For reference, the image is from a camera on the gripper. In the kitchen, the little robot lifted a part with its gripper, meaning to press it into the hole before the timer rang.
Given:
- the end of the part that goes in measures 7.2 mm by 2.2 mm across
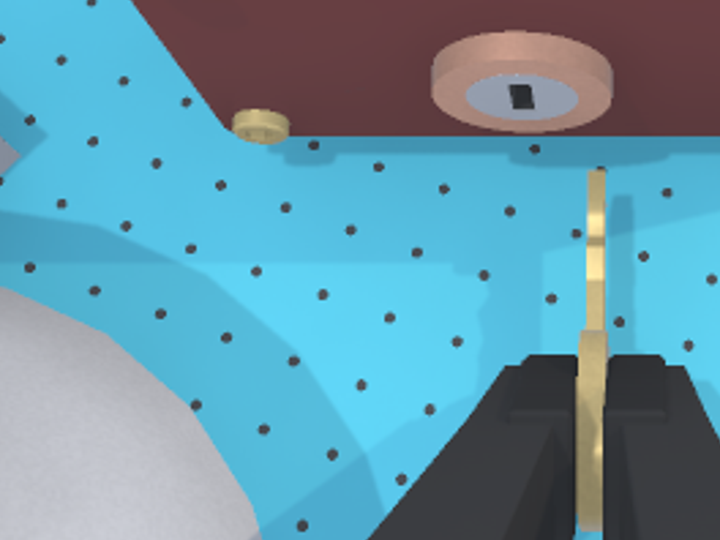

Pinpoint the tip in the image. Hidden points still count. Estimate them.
(597, 173)
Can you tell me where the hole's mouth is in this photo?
(522, 97)
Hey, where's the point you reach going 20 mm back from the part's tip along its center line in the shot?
(595, 325)
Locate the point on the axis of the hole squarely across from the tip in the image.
(521, 123)
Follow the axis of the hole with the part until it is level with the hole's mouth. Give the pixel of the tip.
(597, 150)
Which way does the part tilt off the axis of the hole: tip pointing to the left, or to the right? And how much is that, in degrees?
0.0 degrees
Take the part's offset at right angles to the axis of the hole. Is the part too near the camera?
No
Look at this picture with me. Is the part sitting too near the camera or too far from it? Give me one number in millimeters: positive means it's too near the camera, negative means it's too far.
-16.1 mm
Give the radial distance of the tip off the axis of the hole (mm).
18.6
